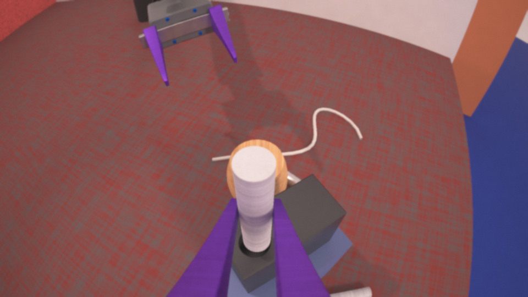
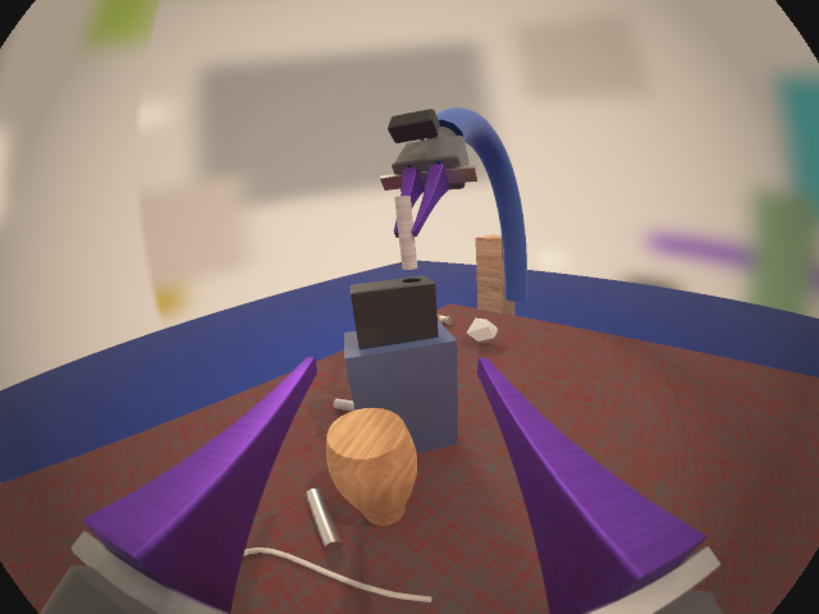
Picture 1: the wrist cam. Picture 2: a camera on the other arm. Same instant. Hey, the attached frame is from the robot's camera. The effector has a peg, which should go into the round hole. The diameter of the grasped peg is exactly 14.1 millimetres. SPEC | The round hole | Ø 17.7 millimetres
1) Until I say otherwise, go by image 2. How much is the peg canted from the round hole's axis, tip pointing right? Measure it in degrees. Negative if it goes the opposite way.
1
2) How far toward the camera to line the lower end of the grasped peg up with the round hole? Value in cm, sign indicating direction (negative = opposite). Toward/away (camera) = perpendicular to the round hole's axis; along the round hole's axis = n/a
0.27
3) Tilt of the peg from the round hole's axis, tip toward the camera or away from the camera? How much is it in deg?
Away, 1°
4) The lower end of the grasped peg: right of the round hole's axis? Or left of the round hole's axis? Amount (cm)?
Left, 0.07 cm
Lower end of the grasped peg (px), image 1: [256, 239]
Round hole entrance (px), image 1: [254, 241]
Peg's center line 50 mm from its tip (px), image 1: [254, 189]
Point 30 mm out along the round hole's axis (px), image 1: [252, 220]
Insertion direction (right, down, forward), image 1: [0.00, 0.62, 0.78]
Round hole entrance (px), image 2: [411, 280]
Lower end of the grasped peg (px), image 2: [409, 268]
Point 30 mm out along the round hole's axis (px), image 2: [408, 247]
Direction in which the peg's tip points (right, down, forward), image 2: [0.10, 0.94, 0.31]
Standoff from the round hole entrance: 1.09 cm
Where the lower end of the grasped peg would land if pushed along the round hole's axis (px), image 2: [410, 279]
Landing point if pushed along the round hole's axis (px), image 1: [257, 245]
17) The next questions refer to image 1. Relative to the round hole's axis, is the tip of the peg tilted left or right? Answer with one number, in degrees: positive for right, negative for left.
-1
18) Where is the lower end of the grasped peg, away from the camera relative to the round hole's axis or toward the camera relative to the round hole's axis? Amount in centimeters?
Toward, 0.24 cm
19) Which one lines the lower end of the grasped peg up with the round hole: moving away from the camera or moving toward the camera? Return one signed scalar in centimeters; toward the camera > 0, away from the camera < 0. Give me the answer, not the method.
-0.24
